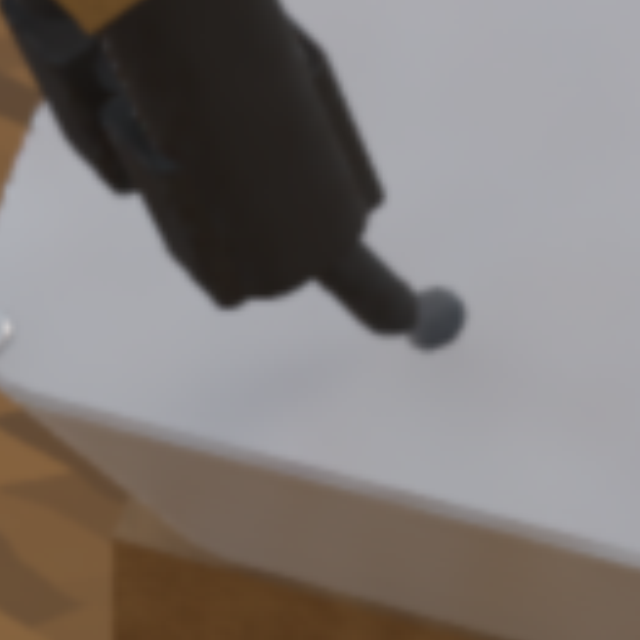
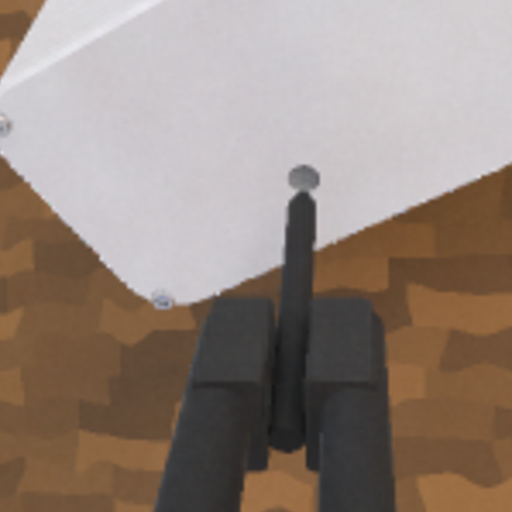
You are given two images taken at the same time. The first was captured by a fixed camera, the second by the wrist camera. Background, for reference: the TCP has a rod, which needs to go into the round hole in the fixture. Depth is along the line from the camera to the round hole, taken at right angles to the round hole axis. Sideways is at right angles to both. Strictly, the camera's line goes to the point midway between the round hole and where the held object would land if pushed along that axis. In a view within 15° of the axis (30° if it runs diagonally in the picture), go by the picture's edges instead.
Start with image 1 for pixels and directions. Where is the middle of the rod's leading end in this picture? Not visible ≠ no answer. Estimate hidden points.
[402, 321]

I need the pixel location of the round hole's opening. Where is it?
[432, 318]

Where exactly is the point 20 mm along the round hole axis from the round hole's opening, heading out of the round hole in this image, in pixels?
[346, 236]

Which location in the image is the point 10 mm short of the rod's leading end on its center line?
[359, 280]

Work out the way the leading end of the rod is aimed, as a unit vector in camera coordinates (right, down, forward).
[0.58, 0.39, 0.72]

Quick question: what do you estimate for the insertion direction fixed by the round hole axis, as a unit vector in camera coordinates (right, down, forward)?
[0.58, 0.39, 0.72]

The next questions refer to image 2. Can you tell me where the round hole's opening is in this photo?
[303, 179]

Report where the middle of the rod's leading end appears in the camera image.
[303, 196]

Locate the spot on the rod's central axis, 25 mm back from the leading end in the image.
[297, 283]

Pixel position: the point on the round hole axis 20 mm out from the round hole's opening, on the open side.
[299, 244]

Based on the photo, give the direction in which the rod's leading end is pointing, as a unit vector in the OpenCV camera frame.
[0.00, -0.65, 0.76]

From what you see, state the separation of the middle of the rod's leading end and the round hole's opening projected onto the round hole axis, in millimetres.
3

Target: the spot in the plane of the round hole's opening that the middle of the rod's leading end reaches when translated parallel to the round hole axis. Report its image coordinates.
[303, 187]

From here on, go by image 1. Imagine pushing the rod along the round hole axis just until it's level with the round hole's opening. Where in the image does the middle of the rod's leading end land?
[415, 332]

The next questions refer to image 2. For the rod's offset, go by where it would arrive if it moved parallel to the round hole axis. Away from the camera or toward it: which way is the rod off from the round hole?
away

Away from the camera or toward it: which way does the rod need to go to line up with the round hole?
toward
